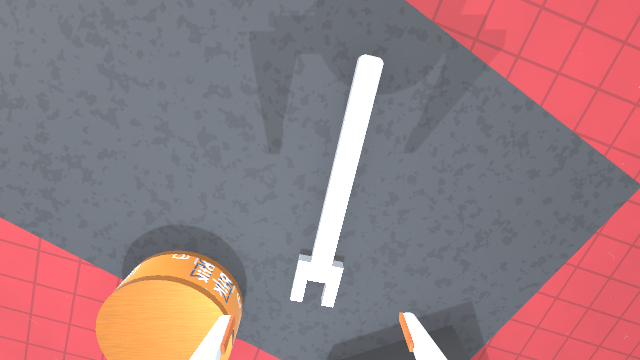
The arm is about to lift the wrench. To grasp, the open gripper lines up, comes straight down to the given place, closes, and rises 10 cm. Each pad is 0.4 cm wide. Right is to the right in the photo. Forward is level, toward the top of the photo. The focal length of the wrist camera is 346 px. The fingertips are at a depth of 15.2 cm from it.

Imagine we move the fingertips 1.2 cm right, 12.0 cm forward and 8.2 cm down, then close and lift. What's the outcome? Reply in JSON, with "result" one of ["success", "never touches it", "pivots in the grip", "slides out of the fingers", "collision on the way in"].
{"result": "never touches it"}
